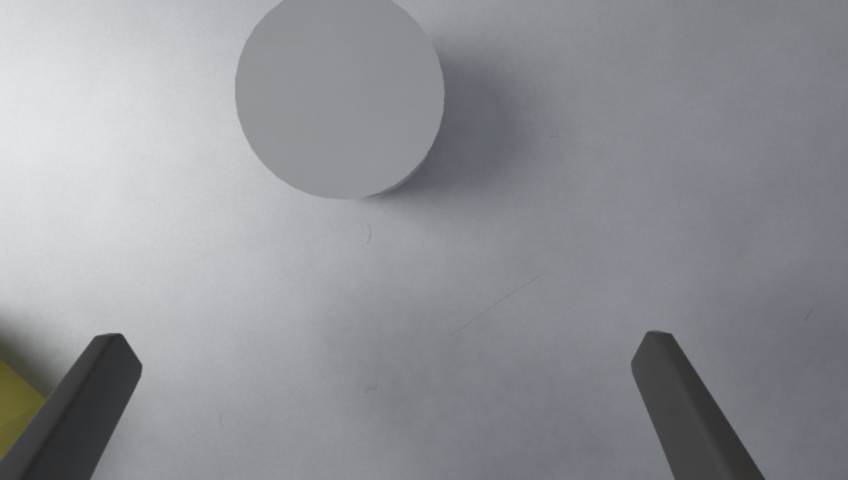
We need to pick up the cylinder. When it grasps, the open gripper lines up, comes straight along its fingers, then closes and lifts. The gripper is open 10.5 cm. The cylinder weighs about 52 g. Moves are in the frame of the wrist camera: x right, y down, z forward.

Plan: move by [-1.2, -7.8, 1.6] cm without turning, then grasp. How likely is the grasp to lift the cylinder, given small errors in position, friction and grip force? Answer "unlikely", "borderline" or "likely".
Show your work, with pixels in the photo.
Open fingertips: [125, 11] and [560, 17]
Their height above the table: 2.3 cm
Way in: clear.
The fingers overlap it by 1.9 cm from their tips.
Width at the pads: 4.5 cm
Once gripped, the pads press on it about 20° from head-on.
Weight: about 52 g
Center of mass: [350, 108]
The pads can hold that.
Answer: likely
